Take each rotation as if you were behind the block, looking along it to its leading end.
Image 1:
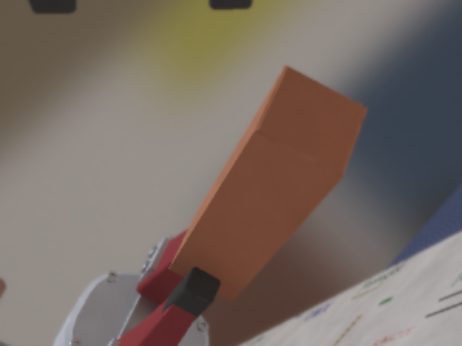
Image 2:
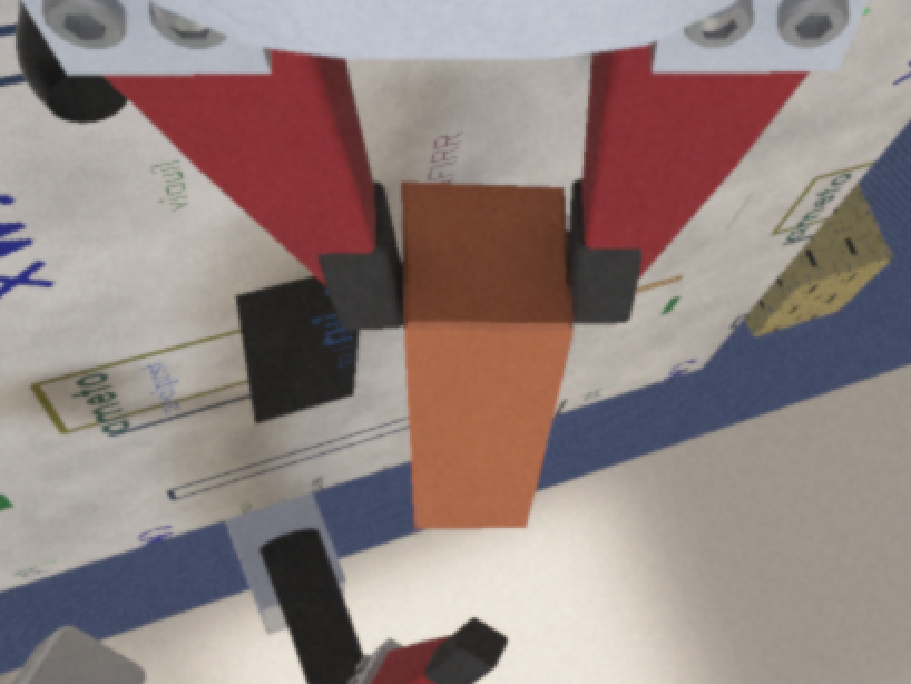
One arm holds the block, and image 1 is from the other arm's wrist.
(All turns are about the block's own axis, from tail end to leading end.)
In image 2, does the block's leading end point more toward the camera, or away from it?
away
